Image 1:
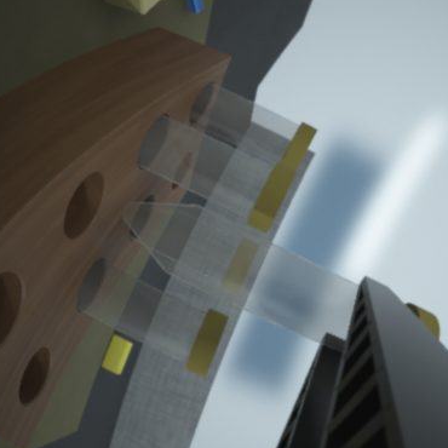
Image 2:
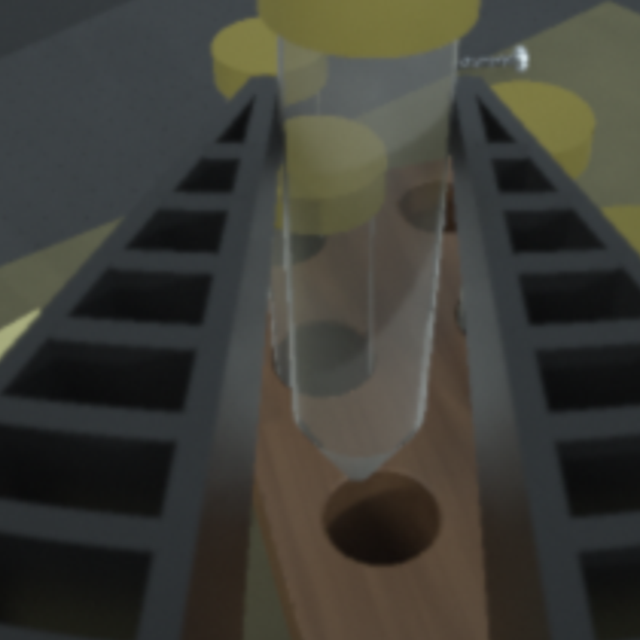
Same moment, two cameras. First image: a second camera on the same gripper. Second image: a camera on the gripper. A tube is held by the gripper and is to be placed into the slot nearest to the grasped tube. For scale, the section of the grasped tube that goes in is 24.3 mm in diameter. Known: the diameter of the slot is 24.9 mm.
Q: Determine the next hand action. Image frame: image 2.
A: Move the tube 5 mm right and 2 mm towards the camera. Then guide it straight in.
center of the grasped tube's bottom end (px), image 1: (127, 210)
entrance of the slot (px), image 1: (86, 206)
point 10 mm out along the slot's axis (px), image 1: (108, 218)
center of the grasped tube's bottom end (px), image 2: (357, 468)
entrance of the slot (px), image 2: (382, 515)
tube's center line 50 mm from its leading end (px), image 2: (361, 302)
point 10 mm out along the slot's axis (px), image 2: (382, 491)
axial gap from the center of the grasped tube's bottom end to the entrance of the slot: 16 mm
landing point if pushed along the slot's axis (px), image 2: (357, 507)
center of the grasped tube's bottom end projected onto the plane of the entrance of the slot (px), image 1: (91, 191)
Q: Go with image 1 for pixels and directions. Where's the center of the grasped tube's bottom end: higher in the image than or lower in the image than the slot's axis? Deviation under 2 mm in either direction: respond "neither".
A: higher
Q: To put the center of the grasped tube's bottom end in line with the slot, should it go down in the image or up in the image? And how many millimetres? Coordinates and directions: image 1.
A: down, 5 mm
